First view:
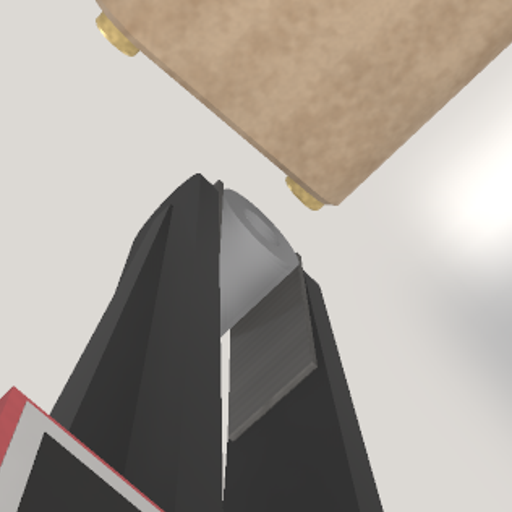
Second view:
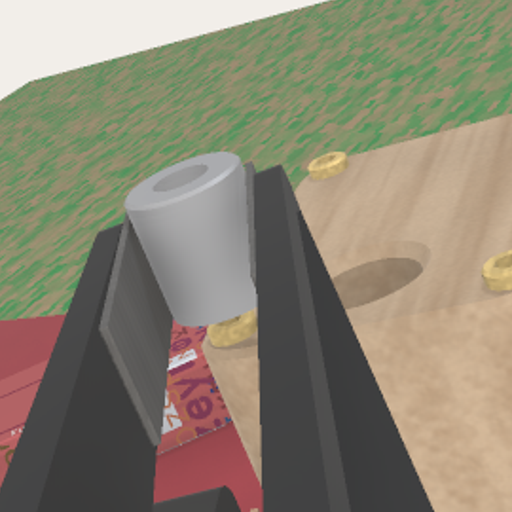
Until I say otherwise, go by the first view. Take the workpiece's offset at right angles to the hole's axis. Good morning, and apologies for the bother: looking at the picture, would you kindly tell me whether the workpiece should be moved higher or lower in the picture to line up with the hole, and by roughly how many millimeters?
Higher, by 16.4 mm
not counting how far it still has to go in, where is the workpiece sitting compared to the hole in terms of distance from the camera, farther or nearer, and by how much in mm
nearer, 7.4 mm
